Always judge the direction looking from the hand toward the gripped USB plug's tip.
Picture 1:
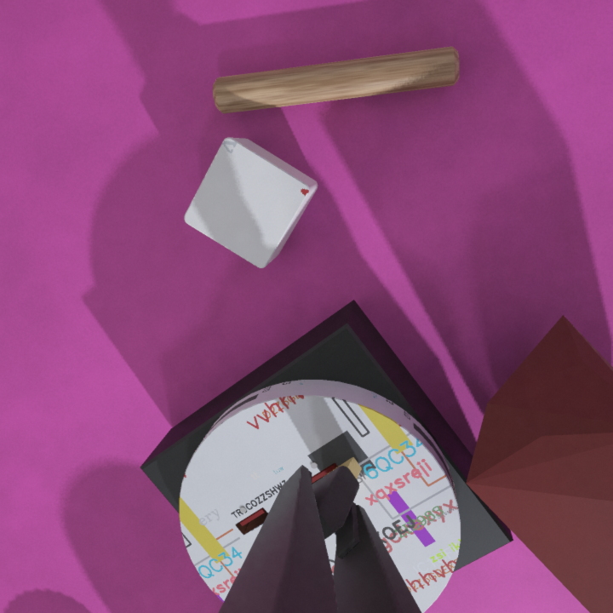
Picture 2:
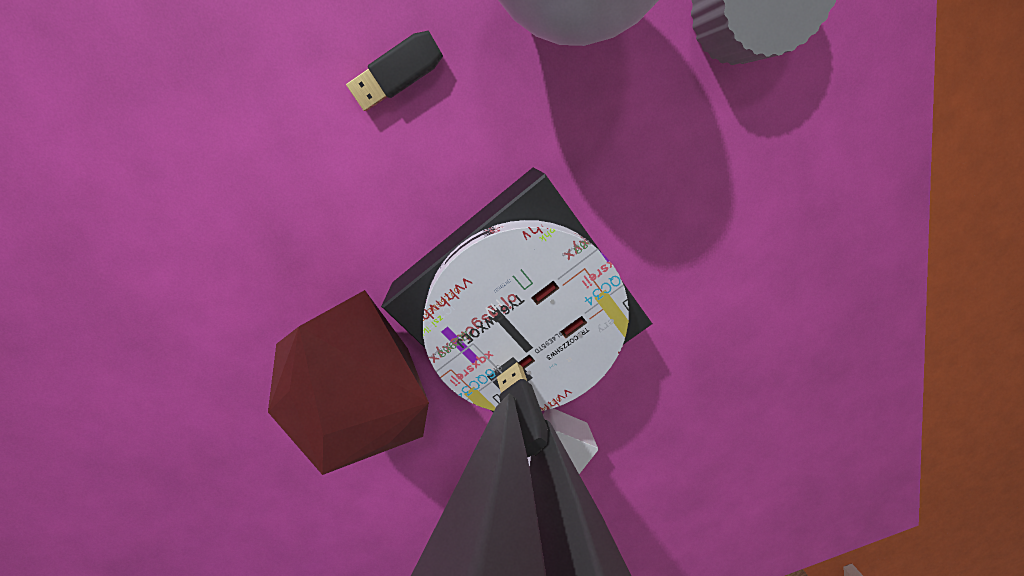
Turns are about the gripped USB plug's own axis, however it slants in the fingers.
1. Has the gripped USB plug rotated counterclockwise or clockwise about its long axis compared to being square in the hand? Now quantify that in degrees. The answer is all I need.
12° clockwise
